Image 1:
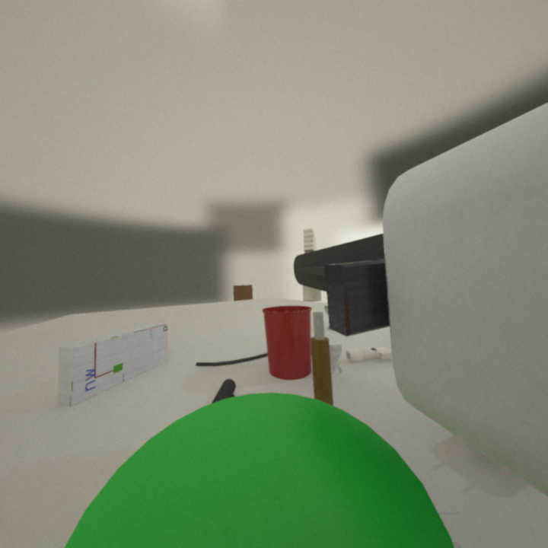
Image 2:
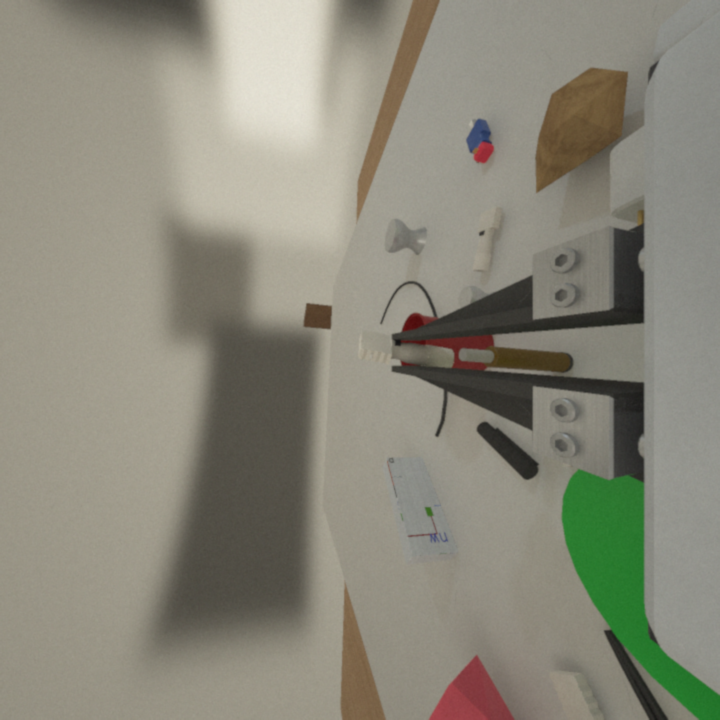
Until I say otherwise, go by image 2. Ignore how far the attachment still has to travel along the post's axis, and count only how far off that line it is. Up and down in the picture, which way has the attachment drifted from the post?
Down
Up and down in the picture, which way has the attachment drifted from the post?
Down
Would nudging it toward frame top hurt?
No
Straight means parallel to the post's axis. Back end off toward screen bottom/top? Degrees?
Toward screen top, 7°
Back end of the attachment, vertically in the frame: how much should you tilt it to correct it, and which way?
7°, down
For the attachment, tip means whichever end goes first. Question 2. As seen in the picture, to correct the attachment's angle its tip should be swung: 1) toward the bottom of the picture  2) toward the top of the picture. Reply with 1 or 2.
2
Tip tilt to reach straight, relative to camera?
9° away from the camera.
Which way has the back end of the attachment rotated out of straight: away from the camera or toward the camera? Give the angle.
Away from the camera, 9°
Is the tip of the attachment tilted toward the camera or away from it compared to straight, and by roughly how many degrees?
Toward the camera, 9°
